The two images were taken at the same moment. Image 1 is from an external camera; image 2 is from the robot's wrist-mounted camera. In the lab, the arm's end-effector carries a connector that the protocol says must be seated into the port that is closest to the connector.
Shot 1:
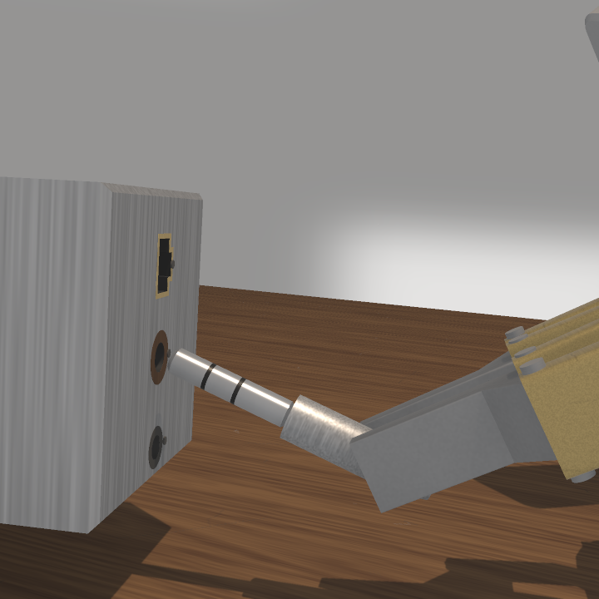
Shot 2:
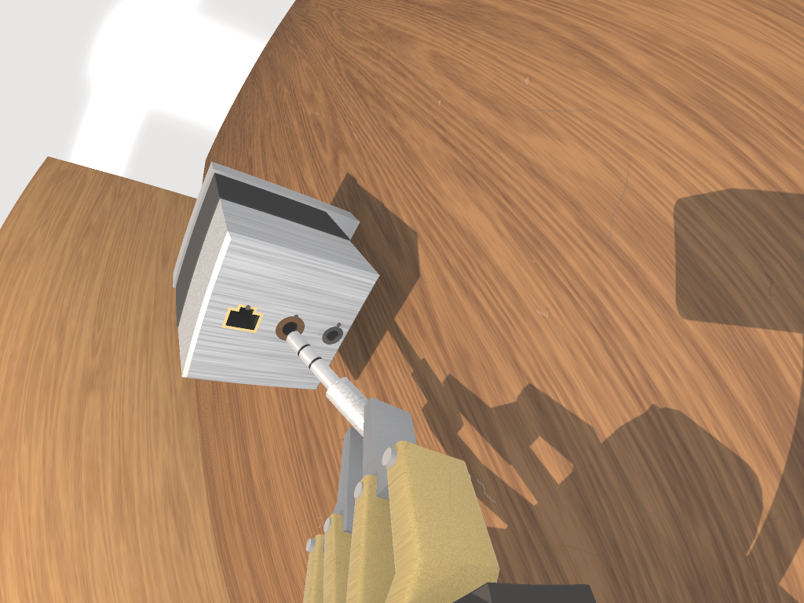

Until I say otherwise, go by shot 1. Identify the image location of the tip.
(172, 358)

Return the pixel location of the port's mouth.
(159, 357)

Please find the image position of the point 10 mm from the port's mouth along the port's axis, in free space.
(201, 361)

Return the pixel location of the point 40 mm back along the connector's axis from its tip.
(330, 435)

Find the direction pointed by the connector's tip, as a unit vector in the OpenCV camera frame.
[-0.90, -0.42, 0.13]

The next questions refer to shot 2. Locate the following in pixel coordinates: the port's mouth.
(290, 328)

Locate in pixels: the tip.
(291, 335)

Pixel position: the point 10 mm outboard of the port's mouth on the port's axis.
(297, 344)

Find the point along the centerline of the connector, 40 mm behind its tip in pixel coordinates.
(354, 406)

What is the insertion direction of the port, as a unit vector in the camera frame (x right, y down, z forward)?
[-0.48, -0.55, 0.68]

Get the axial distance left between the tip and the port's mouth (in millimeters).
3.3 mm

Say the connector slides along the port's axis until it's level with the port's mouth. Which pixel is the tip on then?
(289, 330)

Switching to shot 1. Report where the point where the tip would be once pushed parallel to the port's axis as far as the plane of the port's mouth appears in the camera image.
(158, 357)

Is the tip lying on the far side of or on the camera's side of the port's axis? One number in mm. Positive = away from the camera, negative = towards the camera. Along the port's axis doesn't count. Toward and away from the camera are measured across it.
-0.9

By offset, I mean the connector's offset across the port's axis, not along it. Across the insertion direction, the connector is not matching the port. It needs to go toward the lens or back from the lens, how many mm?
Back from the lens, 0.9 mm.

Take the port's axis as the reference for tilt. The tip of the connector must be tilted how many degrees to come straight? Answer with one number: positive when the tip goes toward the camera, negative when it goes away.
-2.2°

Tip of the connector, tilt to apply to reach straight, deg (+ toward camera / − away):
-2.2°

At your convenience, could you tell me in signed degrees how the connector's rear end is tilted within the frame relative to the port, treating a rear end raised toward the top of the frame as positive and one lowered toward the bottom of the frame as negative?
-20.3°

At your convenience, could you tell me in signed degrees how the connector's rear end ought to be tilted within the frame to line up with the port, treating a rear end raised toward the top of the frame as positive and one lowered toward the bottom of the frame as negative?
+20.3°

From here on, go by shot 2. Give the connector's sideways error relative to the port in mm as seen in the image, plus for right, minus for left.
-0.6 mm

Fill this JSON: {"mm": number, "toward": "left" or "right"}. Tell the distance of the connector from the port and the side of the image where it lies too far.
{"mm": 0.6, "toward": "left"}
